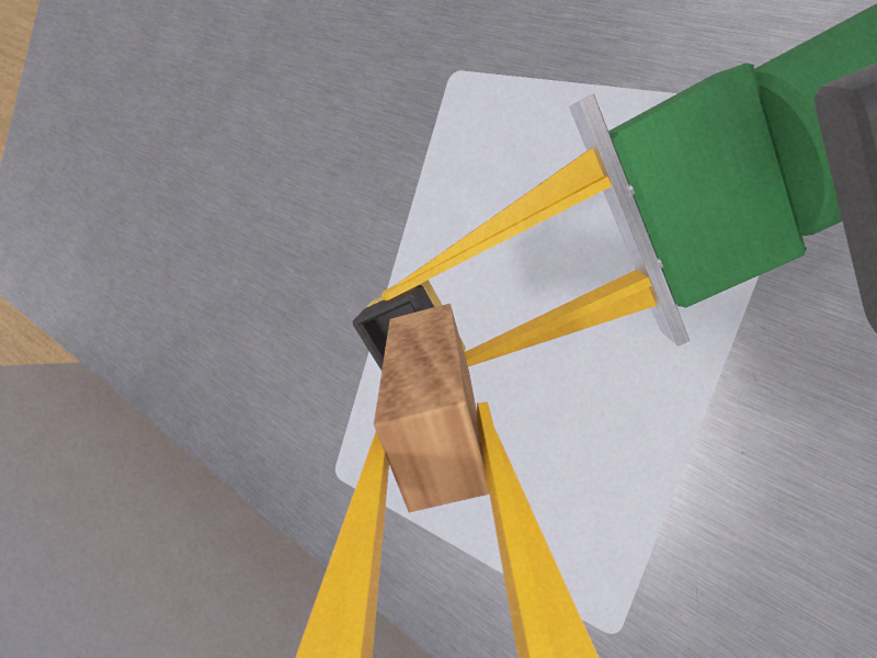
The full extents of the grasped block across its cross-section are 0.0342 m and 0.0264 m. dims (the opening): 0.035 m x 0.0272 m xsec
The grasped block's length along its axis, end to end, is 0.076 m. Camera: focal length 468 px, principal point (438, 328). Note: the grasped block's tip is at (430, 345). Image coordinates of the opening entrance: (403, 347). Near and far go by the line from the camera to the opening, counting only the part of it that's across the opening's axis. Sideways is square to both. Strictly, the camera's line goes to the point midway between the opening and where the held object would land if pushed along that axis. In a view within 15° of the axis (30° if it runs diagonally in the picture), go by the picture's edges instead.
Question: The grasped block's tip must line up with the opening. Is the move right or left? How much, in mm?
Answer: 9.9 mm left
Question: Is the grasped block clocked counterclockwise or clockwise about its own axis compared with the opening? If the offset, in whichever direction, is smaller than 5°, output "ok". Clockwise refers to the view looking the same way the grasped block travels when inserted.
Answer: clockwise
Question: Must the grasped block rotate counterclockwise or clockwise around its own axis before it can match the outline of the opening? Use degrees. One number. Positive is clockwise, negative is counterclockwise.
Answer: -14
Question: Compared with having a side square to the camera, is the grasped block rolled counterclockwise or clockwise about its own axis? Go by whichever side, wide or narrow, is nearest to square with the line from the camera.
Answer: counterclockwise
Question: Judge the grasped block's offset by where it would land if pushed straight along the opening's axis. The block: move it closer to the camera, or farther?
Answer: Farther
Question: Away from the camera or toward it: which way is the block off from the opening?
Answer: toward
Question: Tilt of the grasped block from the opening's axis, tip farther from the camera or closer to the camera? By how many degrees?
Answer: 10° farther
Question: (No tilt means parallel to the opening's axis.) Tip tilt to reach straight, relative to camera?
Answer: 10° toward the camera.
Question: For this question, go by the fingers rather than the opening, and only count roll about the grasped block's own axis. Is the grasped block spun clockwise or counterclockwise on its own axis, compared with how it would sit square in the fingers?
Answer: counterclockwise
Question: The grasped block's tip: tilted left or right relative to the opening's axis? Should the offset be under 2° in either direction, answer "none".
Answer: left
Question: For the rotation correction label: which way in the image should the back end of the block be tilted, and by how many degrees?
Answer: Left, 13°
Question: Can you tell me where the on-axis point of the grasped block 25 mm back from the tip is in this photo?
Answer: (431, 373)
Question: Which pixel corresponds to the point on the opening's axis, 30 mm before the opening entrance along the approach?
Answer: (380, 381)
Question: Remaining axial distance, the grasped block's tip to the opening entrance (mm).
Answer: 6.4 mm
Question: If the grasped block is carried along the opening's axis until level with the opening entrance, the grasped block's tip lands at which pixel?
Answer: (434, 338)
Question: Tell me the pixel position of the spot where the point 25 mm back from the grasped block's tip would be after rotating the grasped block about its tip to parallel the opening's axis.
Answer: (413, 374)
